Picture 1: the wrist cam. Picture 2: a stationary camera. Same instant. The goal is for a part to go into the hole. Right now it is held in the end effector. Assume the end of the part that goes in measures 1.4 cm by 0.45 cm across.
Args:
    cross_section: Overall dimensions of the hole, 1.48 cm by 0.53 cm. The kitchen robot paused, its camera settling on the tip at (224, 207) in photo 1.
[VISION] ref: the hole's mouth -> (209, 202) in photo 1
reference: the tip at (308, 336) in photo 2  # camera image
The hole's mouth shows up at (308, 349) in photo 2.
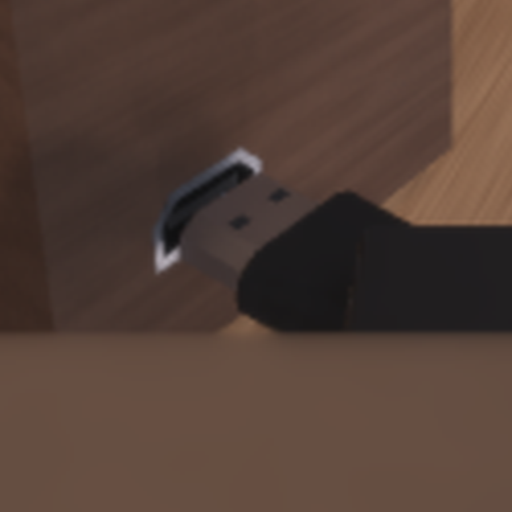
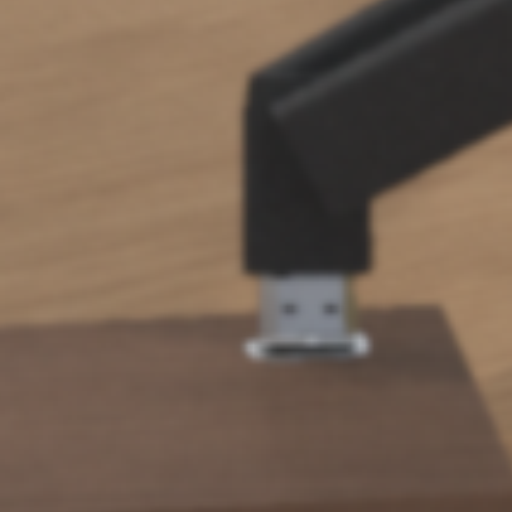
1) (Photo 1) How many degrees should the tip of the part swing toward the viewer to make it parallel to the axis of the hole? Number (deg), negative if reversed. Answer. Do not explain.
-6

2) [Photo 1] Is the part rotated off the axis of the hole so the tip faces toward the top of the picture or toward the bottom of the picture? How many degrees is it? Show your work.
Tip at (224, 207)
10 mm back along its center line: (302, 251)
If it were straight, that would be at (305, 231)
The difference has a component of 20.1 px toward the bottom of the picture
At about 10.19 px/mm, that's 20.1 / 10.19 = 2.0 mm
Its rear end leans asin(2.0 / 10) = 12° that way, so its tip points toward the top of the picture
=> up, 12 deg
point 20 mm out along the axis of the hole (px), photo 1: (373, 251)
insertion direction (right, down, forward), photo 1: [-0.88, -0.19, 0.43]
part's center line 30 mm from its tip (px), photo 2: (306, 130)
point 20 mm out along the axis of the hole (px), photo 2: (306, 219)
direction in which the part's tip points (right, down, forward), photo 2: [-0.01, 0.98, 0.22]
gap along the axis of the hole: 2.0 mm
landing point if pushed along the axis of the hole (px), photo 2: (308, 348)
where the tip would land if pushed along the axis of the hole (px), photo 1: (209, 203)
